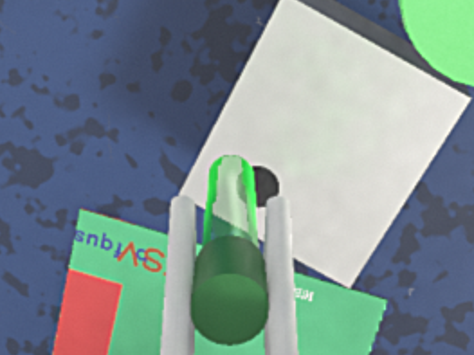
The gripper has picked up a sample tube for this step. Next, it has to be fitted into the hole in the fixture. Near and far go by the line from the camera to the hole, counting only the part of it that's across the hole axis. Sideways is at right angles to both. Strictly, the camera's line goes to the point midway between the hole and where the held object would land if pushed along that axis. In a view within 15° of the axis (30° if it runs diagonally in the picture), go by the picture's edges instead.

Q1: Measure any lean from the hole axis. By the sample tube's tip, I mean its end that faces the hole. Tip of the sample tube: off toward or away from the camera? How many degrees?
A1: Away, 5°
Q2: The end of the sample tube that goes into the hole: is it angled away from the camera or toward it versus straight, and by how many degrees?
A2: Away from the camera, 5°
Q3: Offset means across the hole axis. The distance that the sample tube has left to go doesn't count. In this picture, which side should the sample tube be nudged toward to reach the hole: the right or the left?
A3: It should be nudged toward the right.
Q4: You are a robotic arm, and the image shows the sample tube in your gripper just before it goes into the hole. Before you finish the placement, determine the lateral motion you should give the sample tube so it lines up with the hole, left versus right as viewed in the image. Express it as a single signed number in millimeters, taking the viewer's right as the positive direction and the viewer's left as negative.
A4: +6.1 mm
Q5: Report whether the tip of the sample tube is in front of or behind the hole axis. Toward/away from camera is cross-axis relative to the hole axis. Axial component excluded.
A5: in front
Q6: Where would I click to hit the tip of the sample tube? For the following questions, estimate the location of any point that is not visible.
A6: [230, 174]
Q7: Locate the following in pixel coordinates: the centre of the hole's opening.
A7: [257, 186]
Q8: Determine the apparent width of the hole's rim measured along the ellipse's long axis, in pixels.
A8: 44 px
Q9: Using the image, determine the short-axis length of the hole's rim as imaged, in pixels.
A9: 41 px
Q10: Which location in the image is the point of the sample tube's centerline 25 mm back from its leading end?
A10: [230, 219]
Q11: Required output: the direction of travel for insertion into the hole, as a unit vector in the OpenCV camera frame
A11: [0.14, -0.35, 0.92]
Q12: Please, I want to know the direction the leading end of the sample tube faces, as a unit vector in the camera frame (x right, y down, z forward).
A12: [-0.03, -0.35, 0.94]
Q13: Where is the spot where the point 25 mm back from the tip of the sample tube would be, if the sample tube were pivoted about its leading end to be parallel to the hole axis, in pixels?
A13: [204, 219]
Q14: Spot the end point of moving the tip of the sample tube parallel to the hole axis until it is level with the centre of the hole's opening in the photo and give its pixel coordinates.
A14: [253, 135]
